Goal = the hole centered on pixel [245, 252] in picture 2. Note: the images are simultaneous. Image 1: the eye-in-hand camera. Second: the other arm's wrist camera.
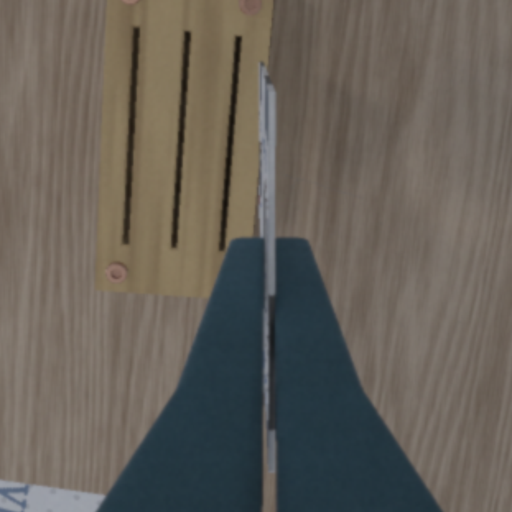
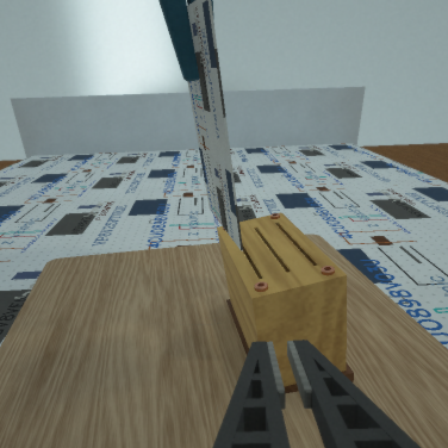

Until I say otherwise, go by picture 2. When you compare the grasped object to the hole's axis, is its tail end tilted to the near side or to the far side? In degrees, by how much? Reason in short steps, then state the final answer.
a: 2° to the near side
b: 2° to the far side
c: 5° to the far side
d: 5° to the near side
If it were straight, the grasped object would be seen about 68° from end-on
It's seen about 66° from end-on
Its tail end leans 68 - 66 = 2° to the near side, so its tip points to the far side
Answer: a
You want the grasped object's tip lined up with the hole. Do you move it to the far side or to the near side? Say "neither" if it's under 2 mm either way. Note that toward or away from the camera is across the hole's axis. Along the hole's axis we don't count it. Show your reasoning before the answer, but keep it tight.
Tip at (224, 227), hole at (245, 252)
Gap along the axis ≈ 13.4 mm
Pushed straight in, it lands at (228, 252)
Its miss has a component of 2.6 px to the far side
Scale that way ≈ 0.89 px/mm
Offset = 2.6 / 0.89 = 2.9 mm
Answer: Near side
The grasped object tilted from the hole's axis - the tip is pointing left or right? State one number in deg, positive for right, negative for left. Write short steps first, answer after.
Tip at (224, 227)
50 mm back along its center line: (206, 114)
If it were straight, that would be at (204, 114)
The difference has a component of 2.6 px right
At about 2.46 px/mm, that's 2.6 / 2.46 = 1.1 mm
Its tail end leans asin(1.1 / 50) = 1° that way, so its tip points left
Answer: -1
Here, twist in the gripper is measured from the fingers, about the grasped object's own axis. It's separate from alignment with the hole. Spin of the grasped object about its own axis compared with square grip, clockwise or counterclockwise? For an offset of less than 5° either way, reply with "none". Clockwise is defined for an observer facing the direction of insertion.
none
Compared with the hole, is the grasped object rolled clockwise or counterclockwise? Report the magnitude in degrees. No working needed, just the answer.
Counterclockwise, 5°
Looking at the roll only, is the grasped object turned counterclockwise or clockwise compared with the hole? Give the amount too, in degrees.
Counterclockwise, 5°
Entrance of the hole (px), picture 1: (229, 147)
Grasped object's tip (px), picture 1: (261, 177)
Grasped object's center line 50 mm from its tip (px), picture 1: (266, 228)
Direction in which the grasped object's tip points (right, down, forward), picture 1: [-0.03, -0.20, 0.98]
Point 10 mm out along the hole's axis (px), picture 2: (242, 233)
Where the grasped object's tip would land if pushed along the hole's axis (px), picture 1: (260, 165)
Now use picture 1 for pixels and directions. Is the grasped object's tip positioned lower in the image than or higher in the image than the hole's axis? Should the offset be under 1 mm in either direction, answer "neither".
Lower
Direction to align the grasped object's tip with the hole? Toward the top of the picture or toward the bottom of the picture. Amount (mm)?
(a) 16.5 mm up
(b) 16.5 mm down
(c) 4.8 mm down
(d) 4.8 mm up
d
